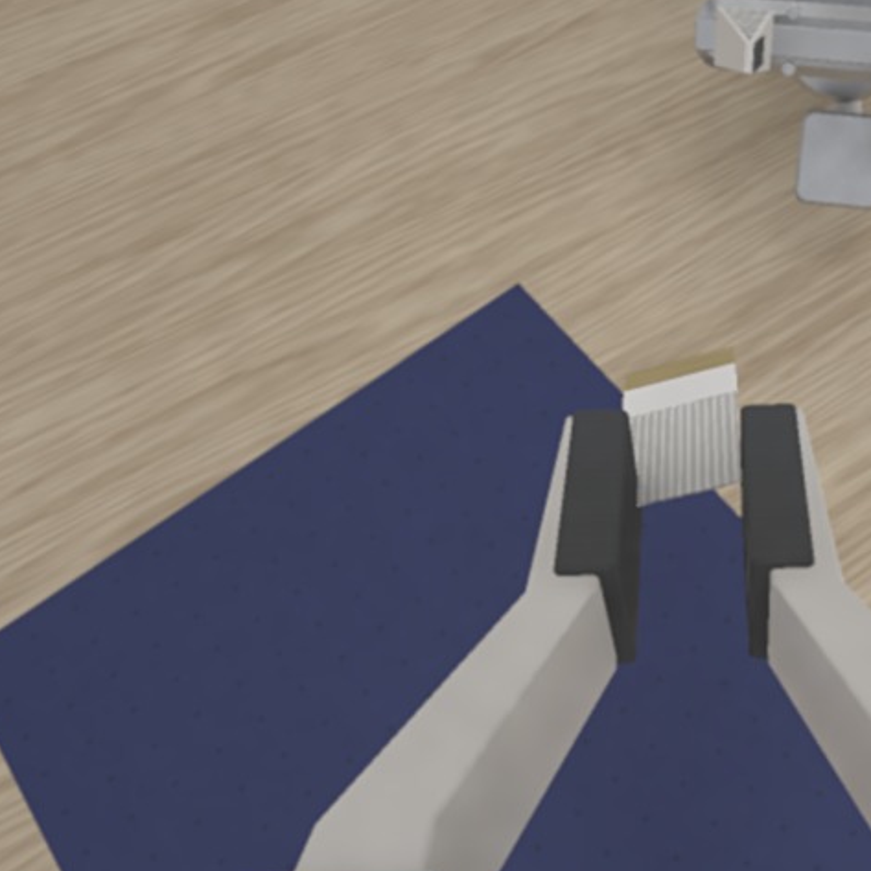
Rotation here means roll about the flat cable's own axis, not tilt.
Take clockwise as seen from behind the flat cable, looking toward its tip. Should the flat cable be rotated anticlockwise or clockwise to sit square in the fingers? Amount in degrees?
Clockwise, 16 degrees
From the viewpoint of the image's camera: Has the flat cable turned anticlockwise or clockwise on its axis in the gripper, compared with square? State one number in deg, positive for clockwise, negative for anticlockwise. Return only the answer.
-16
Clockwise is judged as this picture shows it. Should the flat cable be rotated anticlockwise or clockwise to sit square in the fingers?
Clockwise
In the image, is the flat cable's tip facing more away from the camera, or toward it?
Away
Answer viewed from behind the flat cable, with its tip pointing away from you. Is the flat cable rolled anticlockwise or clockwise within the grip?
Anticlockwise
